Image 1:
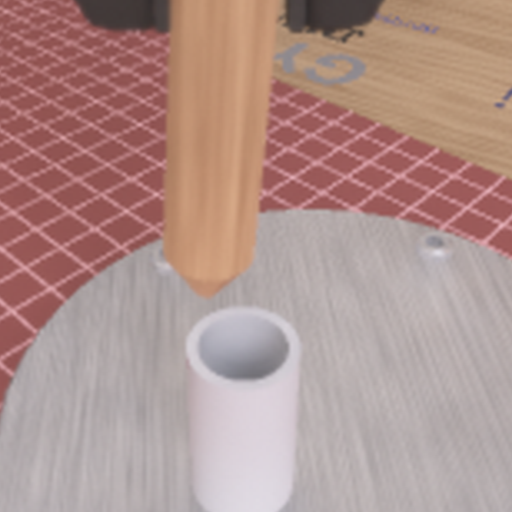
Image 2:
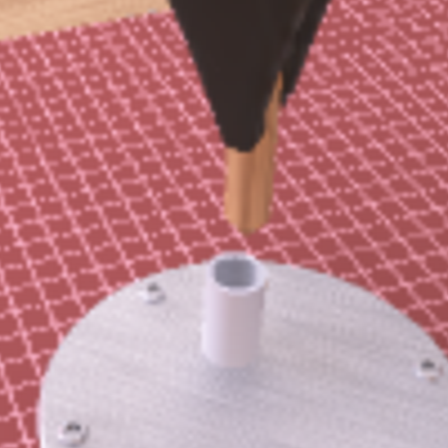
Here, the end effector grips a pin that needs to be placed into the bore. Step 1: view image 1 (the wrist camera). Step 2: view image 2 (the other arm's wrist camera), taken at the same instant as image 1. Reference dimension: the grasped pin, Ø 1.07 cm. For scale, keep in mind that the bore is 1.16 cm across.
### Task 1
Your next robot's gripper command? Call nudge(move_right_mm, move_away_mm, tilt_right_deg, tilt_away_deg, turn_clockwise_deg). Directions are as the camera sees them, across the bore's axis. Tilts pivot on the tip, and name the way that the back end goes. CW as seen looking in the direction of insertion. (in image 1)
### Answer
nudge(4.5, -0.1, -4, 0, 0)

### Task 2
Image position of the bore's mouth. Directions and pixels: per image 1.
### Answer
(243, 346)

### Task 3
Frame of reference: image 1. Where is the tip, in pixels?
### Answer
(206, 292)

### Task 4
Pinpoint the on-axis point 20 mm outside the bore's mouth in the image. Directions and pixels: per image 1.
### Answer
(244, 218)

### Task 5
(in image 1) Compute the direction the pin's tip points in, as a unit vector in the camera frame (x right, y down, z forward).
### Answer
[-0.06, 0.86, 0.51]

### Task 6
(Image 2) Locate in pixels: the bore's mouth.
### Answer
(236, 272)

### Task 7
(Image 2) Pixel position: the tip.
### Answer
(246, 233)

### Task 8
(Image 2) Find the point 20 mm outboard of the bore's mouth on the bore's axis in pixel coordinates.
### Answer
(241, 206)

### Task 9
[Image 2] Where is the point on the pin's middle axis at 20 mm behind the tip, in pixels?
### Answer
(250, 167)

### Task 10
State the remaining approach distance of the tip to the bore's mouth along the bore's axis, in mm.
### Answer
9 mm

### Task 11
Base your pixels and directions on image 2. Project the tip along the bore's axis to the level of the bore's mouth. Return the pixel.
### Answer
(243, 261)

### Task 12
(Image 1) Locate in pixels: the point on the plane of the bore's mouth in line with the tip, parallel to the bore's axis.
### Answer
(207, 345)

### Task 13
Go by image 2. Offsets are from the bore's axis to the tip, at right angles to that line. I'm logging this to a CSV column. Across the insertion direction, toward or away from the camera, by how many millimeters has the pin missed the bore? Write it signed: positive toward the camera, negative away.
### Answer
-4

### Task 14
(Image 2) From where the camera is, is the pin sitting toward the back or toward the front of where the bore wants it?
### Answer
back
